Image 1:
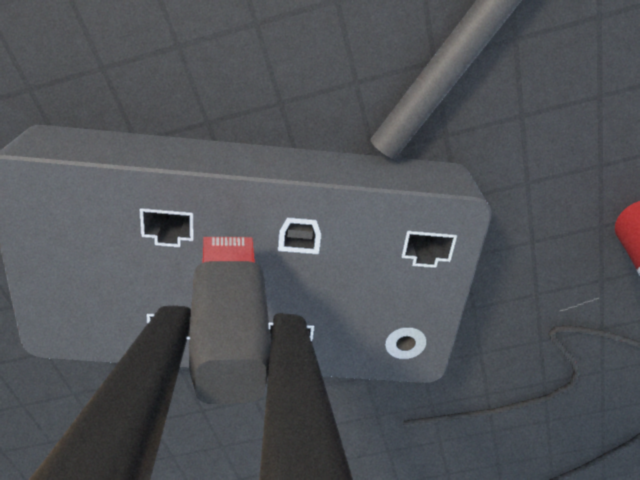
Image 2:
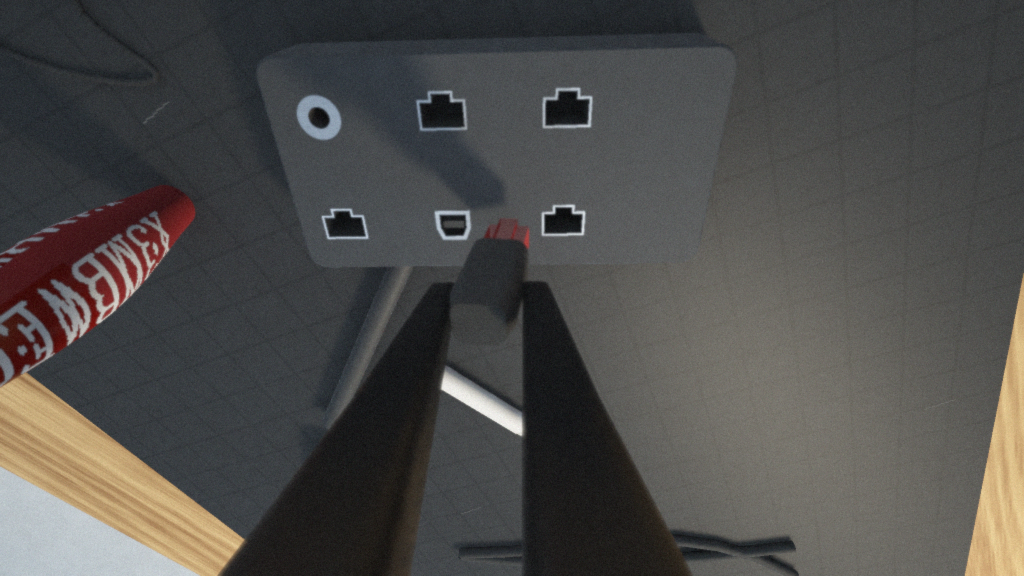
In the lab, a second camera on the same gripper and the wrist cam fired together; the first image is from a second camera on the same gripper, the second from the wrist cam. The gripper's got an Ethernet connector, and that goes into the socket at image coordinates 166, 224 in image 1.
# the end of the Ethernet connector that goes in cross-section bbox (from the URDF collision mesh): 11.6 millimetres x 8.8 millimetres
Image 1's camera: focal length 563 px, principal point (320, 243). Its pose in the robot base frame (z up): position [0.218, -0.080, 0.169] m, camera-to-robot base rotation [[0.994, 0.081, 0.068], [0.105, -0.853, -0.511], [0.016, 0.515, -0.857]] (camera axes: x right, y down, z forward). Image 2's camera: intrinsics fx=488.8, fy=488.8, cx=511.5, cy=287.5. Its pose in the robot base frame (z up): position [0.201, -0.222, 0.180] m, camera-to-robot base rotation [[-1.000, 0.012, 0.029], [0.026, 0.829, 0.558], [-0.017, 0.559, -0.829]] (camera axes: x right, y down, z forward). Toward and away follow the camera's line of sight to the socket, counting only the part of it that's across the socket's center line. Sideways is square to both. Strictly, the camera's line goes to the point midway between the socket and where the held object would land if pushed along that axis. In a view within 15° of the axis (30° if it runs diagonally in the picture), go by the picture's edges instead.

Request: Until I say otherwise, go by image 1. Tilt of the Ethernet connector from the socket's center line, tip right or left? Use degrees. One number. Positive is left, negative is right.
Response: 8
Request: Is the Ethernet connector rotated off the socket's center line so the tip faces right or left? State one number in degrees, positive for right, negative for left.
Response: -8
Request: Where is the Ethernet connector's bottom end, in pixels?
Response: (227, 247)
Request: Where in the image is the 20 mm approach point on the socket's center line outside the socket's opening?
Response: (147, 268)
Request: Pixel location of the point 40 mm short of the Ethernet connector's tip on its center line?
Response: (230, 364)
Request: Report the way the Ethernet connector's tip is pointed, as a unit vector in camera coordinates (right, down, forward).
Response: [-0.15, -0.54, 0.83]
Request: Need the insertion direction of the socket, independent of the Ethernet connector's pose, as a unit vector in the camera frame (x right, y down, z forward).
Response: [-0.02, -0.52, 0.86]
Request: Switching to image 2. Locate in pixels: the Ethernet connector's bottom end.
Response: (509, 235)
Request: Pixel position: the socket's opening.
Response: (563, 223)
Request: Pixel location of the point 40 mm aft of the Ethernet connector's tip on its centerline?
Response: (482, 313)
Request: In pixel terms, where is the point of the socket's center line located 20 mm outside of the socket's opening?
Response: (568, 256)
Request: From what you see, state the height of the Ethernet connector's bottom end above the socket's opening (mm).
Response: 7.9 mm
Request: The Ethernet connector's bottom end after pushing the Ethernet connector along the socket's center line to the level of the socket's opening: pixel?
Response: (510, 223)
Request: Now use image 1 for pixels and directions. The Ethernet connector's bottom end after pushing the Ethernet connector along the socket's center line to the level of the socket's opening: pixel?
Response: (231, 231)
